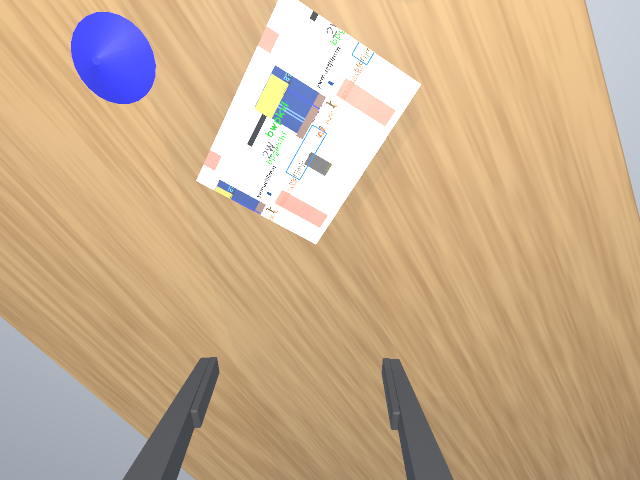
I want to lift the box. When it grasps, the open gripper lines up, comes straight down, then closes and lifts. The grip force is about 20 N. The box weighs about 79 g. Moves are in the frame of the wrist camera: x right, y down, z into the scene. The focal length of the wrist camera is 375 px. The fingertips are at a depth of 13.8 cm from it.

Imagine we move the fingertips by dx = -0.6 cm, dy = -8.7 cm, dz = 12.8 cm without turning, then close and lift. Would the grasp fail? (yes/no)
yes

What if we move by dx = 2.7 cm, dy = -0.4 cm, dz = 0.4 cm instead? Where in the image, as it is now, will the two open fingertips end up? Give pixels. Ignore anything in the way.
[292, 350] and [451, 351]

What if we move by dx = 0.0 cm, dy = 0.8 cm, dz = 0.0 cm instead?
[218, 386] and [381, 387]

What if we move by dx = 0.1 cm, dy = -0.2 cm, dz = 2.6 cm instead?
[236, 340] and [374, 340]

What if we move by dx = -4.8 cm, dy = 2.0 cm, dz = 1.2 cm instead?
[107, 405] and [257, 406]
